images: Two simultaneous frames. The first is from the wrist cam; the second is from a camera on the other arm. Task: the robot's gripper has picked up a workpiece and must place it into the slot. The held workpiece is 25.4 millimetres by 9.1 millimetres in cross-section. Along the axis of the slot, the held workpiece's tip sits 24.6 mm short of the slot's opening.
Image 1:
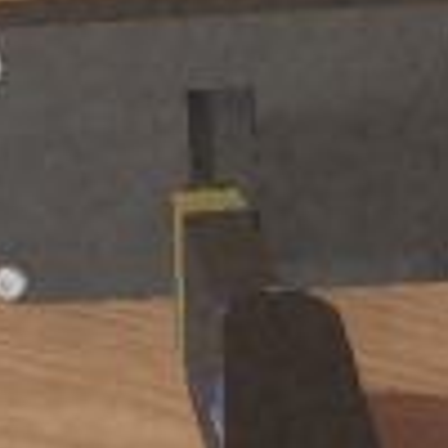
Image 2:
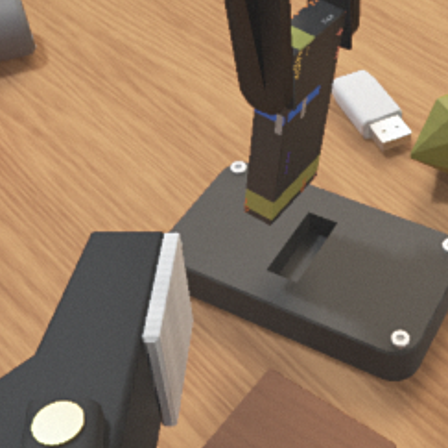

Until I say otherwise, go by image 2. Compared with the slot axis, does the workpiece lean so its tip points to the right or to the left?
left

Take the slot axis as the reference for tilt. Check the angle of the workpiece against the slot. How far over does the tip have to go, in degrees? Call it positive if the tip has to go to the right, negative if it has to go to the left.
+9°

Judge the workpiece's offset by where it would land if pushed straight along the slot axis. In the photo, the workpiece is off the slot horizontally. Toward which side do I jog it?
The right side

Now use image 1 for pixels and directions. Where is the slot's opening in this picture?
(224, 166)

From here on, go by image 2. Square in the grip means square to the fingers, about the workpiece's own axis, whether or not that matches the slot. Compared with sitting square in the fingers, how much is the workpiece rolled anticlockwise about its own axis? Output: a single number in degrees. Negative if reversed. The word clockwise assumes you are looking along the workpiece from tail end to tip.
0

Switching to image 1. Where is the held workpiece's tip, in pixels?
(204, 265)

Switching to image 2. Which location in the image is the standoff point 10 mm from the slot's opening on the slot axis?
(301, 224)

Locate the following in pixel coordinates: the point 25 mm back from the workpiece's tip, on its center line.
(290, 129)

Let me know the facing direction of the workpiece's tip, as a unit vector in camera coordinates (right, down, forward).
[-0.16, 0.69, 0.70]

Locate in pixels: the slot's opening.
(302, 245)

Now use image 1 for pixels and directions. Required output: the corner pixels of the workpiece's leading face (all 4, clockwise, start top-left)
(171, 185), (233, 181), (236, 342), (175, 348)

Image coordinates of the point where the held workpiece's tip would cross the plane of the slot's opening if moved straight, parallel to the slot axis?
(199, 185)

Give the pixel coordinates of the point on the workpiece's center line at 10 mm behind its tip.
(216, 297)

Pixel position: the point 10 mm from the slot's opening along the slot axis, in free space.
(227, 195)

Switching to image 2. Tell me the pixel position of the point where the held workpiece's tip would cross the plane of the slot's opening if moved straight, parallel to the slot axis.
(286, 248)

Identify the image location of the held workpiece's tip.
(281, 194)
